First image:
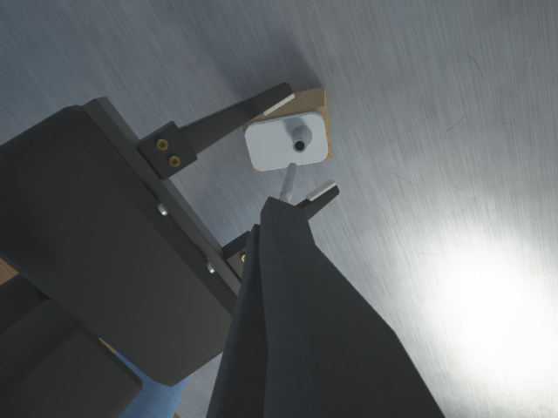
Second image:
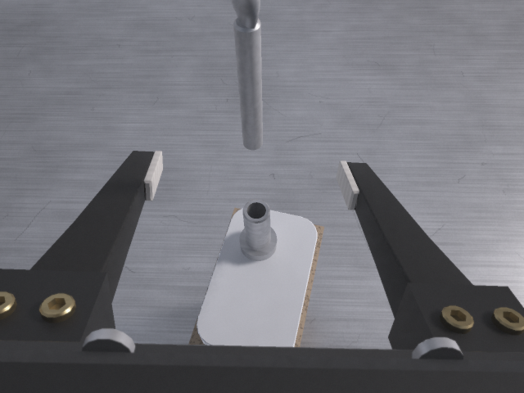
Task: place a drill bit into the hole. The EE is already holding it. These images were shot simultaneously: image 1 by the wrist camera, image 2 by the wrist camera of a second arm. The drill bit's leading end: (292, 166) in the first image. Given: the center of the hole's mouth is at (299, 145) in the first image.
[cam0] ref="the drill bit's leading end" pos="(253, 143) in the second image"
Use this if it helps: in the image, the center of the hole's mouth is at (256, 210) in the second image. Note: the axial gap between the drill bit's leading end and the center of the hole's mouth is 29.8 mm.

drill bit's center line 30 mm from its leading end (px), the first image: (285, 196)
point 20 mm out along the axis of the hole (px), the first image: (296, 158)
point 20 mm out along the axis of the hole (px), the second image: (253, 166)
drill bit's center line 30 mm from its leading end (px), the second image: (246, 17)
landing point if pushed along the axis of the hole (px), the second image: (257, 214)
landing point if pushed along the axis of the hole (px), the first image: (297, 147)

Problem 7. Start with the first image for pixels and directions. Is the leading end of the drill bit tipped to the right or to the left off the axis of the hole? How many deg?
0°

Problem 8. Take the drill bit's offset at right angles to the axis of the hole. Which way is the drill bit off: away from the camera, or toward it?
away

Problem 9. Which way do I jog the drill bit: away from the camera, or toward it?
toward
